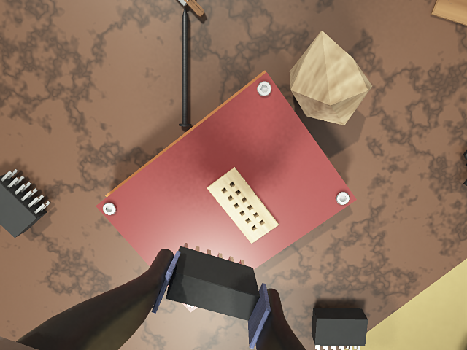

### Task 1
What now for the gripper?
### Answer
Swing the held pin connector's back end 6 degrees left and 3 degrees to the near side, pivoting on its leading end. Roll it 31 degrees clockwise, as seen from its back end. Shift the held pin connector 12.1 mm right and 14.1 mm to the near side. Then guide it straight in.
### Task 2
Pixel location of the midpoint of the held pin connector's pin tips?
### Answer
(212, 257)
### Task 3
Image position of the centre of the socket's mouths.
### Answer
(243, 206)
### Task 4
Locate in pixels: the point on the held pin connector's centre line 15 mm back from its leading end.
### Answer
(212, 277)
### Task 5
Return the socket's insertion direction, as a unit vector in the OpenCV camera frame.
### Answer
[0.01, -0.23, 0.97]
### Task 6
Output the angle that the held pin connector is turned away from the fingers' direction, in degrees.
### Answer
9
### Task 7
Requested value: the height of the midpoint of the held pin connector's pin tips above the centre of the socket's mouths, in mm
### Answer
31.8
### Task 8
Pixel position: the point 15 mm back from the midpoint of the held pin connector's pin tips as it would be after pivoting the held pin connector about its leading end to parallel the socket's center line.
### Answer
(208, 275)
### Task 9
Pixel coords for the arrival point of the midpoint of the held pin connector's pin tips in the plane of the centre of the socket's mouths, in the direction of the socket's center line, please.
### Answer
(217, 230)
